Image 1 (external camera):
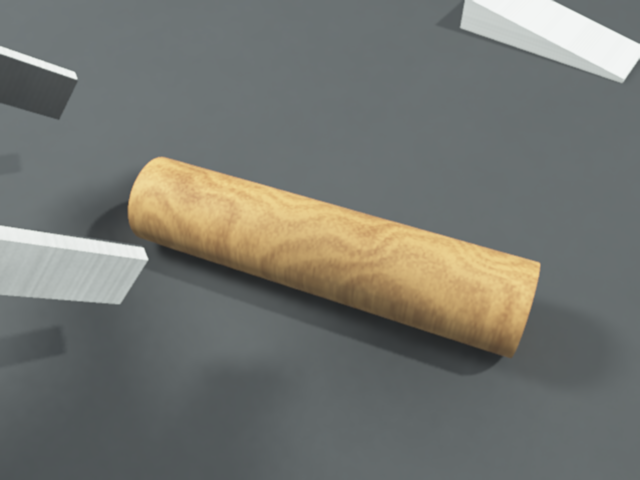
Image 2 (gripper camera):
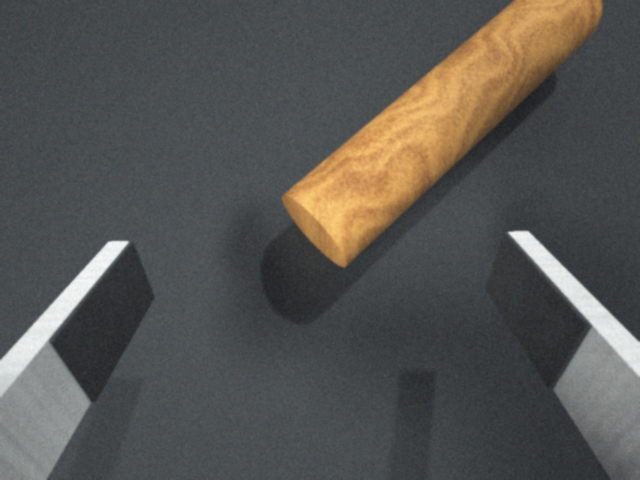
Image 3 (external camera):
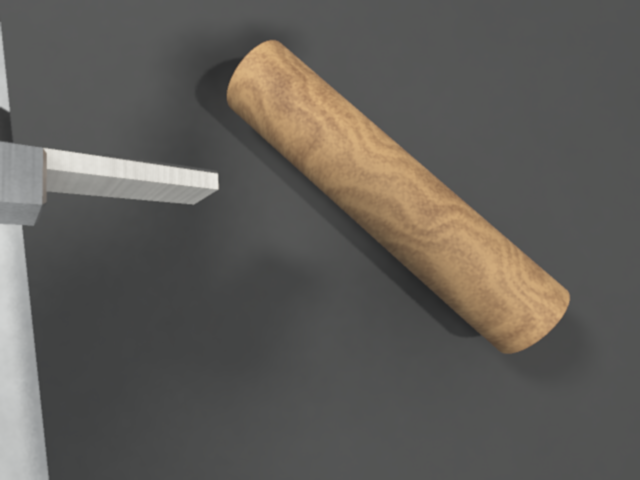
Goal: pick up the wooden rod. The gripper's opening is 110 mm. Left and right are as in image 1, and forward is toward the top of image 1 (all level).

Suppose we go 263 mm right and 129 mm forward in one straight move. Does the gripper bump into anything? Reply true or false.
true
